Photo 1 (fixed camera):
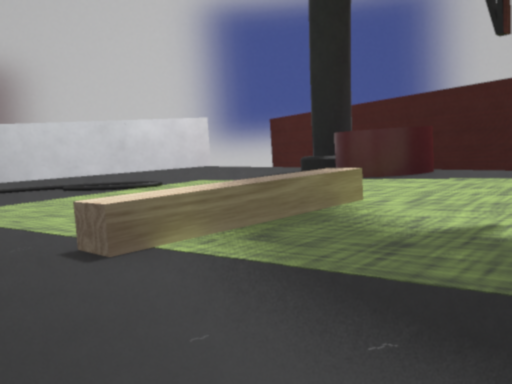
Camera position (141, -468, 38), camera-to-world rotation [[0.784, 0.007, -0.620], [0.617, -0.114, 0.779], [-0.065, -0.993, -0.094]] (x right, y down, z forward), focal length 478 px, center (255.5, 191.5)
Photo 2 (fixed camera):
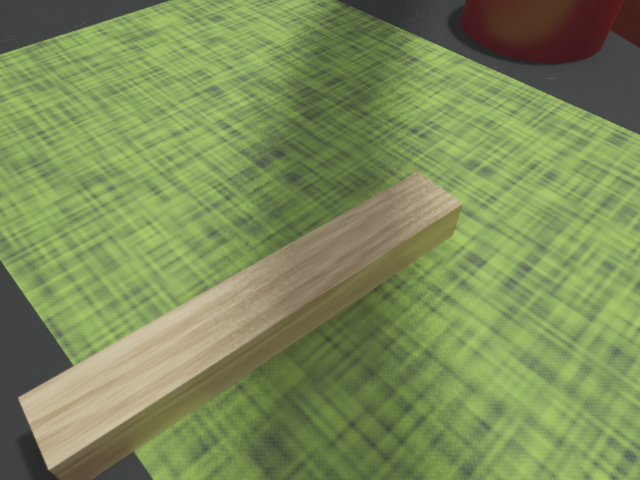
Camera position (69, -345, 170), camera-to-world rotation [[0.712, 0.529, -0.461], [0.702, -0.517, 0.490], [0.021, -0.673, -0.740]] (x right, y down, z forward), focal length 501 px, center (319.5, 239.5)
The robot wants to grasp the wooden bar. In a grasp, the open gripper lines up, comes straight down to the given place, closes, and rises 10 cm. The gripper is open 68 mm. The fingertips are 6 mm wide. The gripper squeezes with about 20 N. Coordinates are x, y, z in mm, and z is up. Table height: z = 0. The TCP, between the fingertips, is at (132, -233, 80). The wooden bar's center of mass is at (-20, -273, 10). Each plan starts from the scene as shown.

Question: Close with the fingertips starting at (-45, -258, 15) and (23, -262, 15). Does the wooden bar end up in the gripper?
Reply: Yes.

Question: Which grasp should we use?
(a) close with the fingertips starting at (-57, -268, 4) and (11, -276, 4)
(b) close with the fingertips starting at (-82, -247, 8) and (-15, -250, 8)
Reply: (a)

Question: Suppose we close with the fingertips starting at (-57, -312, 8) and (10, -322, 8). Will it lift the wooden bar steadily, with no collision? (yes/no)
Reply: yes

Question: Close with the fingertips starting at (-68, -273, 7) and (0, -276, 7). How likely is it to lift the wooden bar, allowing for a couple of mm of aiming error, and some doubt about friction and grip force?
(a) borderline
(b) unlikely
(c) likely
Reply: c

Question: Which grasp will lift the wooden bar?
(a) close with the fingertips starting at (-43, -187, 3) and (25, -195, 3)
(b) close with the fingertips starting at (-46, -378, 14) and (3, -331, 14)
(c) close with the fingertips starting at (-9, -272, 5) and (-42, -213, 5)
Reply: (a)

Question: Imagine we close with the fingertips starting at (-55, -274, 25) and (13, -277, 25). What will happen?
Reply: The fingers miss it, and close on air.

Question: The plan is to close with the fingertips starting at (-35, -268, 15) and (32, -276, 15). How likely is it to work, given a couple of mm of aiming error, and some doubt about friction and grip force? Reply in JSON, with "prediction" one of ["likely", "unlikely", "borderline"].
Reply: {"prediction": "likely"}
